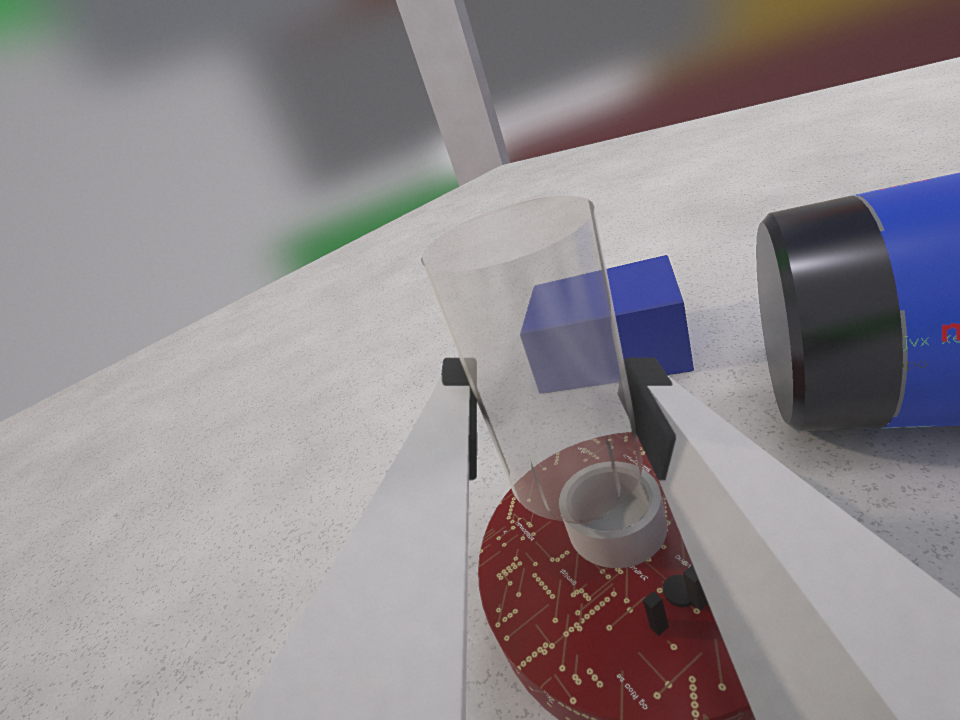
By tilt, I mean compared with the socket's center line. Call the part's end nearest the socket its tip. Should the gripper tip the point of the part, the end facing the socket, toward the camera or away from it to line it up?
Toward the camera
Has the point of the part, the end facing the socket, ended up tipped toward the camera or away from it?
Away from it
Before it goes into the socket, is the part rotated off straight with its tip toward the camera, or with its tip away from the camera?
It's rotated with its tip away from the camera.
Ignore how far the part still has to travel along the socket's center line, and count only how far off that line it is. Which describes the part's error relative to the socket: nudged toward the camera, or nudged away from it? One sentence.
It's nudged toward the camera.
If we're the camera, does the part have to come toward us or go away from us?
away from us
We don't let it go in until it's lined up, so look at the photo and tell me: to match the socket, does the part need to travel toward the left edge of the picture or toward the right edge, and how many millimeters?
Toward the right edge, 5.4 mm
